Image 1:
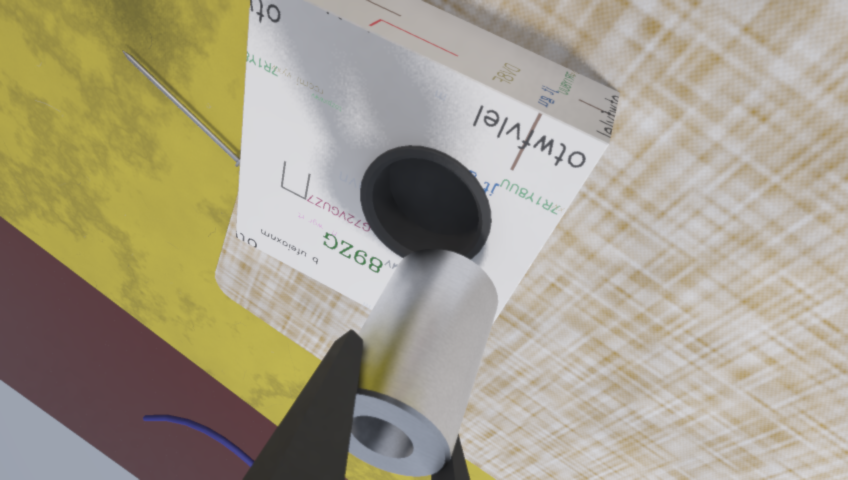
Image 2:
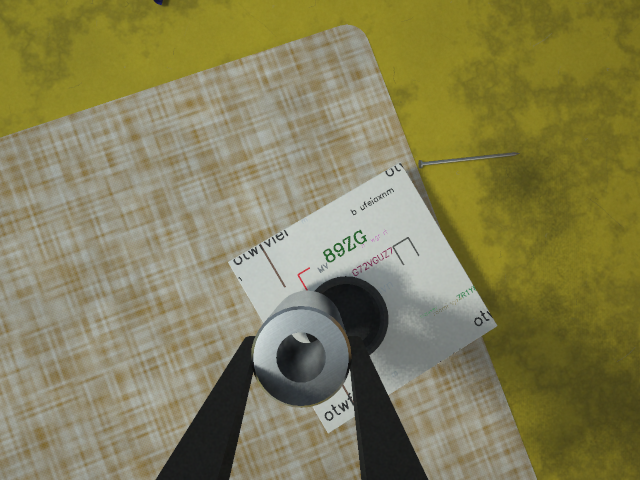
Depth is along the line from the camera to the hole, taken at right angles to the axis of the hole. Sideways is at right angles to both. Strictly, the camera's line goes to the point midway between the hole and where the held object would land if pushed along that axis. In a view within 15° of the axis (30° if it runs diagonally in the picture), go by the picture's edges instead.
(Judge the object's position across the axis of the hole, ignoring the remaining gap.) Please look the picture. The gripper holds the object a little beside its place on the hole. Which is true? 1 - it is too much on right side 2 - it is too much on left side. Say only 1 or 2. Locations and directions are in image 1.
1
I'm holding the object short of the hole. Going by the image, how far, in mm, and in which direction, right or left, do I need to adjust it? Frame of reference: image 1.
21 mm, left
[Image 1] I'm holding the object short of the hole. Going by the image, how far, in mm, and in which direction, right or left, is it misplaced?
21 mm, right
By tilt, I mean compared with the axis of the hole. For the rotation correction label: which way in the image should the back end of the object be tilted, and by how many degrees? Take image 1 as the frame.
Left, 3.0°
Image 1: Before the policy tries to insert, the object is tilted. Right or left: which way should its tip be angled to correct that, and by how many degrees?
Right, 3.0 degrees
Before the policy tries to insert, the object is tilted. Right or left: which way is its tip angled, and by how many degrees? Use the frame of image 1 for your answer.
Left, 3.0 degrees
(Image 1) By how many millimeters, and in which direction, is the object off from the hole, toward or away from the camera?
10 mm away from the camera
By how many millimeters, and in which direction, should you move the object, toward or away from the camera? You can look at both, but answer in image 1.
10 mm toward the camera
